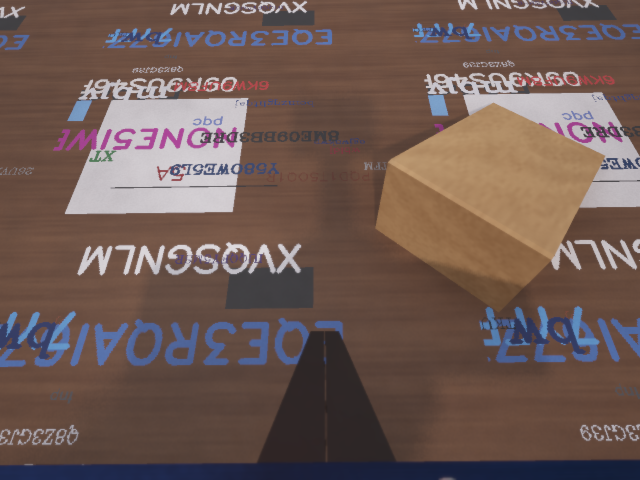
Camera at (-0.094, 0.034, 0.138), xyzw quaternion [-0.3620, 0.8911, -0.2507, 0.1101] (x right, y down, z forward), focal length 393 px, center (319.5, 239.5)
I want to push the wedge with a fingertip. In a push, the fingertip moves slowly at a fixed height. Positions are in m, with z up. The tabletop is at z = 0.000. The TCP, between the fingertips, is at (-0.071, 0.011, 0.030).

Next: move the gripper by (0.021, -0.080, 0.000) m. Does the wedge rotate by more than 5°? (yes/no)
yes

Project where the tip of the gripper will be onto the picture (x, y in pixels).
(434, 152)

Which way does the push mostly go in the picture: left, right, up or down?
up

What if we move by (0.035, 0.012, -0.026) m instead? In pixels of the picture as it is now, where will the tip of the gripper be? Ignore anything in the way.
(230, 321)

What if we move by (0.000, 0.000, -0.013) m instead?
(325, 357)

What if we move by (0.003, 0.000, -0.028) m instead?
(318, 362)

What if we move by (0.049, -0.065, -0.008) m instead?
(350, 152)

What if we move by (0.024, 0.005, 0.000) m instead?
(255, 301)
